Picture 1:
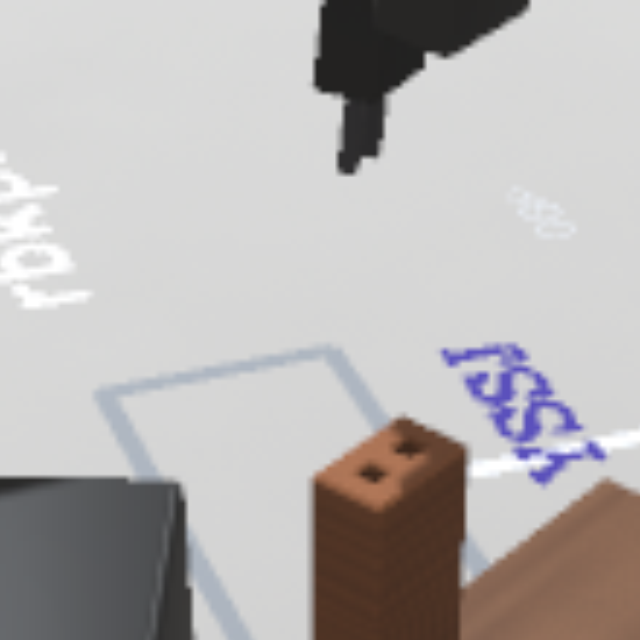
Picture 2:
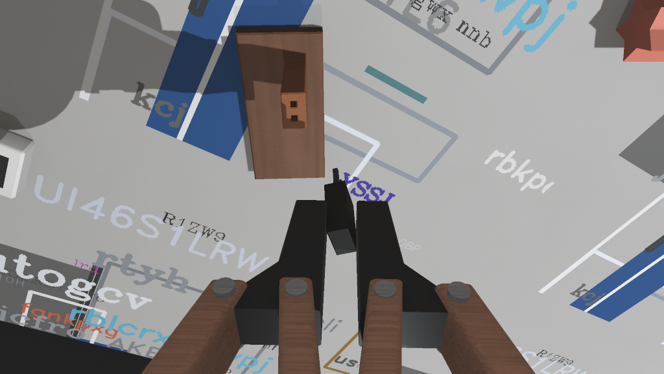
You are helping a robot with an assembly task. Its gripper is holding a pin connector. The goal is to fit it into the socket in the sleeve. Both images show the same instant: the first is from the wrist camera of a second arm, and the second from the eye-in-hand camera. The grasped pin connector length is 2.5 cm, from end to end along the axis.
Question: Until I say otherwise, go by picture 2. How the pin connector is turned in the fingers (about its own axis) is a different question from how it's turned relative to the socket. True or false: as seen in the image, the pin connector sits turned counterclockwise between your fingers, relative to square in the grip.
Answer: True
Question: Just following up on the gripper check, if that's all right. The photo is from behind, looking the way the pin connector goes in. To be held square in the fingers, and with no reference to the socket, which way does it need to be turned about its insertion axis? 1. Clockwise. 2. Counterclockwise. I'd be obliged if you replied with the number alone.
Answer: 1
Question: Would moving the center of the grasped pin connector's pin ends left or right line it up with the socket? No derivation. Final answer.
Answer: left
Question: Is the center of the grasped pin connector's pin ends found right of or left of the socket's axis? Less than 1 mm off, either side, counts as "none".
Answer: right
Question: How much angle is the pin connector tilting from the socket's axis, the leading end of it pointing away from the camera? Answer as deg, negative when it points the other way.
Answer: -9
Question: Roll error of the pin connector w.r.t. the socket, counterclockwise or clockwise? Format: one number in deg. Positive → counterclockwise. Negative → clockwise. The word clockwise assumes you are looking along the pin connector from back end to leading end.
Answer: +15
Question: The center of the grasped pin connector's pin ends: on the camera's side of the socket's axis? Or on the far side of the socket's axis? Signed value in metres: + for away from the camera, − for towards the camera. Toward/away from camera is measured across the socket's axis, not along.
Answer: +0.0113
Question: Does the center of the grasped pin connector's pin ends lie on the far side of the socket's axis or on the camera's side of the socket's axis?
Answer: far side
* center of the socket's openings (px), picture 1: (391, 459)
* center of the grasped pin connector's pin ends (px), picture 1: (358, 162)
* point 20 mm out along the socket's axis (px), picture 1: (397, 266)
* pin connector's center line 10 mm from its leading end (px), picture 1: (371, 59)
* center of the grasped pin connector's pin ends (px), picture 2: (337, 175)
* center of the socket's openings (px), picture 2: (293, 111)
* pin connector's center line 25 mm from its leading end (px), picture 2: (342, 241)
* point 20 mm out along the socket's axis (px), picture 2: (291, 144)
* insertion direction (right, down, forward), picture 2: [-0.04, -0.61, 0.79]
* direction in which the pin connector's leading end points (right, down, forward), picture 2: [-0.04, -0.72, 0.70]
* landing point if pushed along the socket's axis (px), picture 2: (334, 140)
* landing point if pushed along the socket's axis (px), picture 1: (354, 353)
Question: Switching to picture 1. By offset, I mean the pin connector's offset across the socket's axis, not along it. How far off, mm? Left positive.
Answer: 3.6 mm
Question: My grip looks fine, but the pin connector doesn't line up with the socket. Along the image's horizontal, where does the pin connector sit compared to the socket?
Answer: To the left of it.
